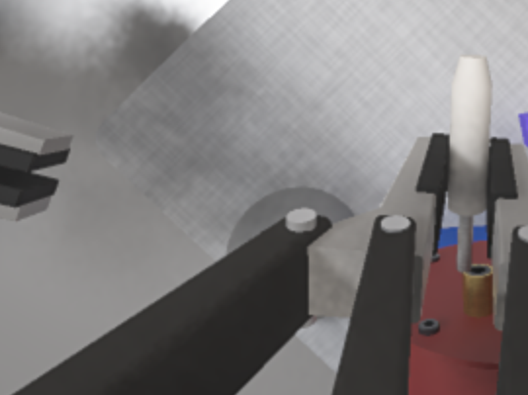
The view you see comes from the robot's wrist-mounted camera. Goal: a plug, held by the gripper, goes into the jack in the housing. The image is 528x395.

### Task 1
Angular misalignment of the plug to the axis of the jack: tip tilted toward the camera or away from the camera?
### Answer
away
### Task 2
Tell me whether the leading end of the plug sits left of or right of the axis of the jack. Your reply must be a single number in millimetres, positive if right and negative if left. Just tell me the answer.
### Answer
-3.7
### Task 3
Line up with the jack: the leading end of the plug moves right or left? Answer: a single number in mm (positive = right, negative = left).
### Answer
3.7
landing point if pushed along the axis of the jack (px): (464, 275)
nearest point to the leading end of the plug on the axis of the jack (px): (477, 264)
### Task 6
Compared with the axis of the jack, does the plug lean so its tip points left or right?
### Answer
left
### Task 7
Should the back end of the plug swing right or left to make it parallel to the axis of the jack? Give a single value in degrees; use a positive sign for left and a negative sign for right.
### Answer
4
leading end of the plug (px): (463, 270)
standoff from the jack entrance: 1.4 mm
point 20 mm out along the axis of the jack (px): (475, 197)
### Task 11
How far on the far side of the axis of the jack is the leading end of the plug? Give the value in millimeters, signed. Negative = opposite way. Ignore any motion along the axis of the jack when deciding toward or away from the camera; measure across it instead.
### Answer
-3.1
